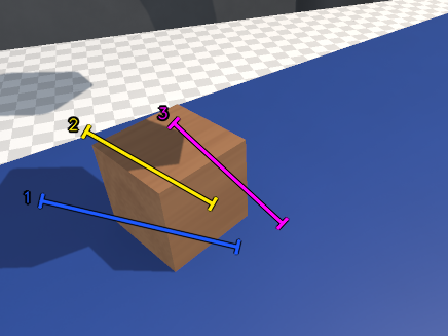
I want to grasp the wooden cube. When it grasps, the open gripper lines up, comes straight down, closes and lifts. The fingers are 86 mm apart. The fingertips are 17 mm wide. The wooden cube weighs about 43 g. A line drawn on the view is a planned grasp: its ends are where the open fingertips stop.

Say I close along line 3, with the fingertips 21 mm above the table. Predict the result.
It's held firmly, and lifts cleanly.
